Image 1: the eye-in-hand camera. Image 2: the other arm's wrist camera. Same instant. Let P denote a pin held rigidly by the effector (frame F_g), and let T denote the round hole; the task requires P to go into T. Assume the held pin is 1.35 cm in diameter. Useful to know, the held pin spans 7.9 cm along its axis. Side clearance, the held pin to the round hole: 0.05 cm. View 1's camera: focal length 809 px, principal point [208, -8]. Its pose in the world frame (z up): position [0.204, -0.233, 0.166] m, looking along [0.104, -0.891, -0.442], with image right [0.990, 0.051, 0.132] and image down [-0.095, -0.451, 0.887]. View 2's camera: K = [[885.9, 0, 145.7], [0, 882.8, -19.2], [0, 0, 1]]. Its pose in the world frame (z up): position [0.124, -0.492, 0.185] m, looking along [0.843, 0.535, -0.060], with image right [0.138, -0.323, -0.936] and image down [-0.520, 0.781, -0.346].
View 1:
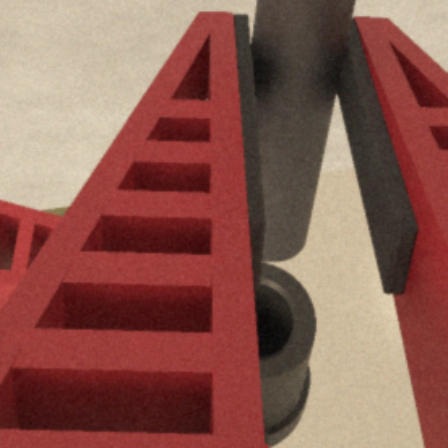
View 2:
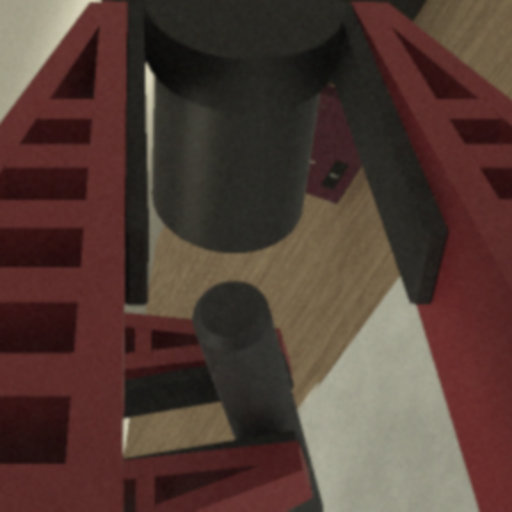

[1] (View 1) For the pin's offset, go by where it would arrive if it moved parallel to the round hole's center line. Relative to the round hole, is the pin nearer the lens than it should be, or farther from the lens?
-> Farther

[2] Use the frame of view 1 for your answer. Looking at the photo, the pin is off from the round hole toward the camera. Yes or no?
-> No

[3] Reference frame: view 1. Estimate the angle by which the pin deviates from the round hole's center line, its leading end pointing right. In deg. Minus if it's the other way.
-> -2.2

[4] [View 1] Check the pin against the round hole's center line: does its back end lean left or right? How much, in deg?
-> right, 2.2°

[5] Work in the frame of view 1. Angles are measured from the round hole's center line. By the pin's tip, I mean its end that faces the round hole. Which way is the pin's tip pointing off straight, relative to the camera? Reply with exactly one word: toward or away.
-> toward

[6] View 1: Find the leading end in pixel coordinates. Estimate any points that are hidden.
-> [265, 237]

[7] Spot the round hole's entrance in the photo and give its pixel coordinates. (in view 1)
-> [255, 317]

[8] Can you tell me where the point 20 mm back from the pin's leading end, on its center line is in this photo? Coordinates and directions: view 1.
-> [280, 147]

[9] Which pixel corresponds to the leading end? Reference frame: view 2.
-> [229, 309]

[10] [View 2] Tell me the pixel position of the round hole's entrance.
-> [227, 196]

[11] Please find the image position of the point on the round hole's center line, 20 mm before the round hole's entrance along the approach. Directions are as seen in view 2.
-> [219, 283]

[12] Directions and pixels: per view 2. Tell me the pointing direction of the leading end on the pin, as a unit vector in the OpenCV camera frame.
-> [-0.23, -0.78, -0.58]

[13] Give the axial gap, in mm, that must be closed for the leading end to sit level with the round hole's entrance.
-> 27.3 mm

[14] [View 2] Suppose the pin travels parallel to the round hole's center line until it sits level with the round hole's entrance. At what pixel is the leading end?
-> [240, 194]

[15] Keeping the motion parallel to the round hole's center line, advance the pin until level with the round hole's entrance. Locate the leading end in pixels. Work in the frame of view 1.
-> [257, 307]
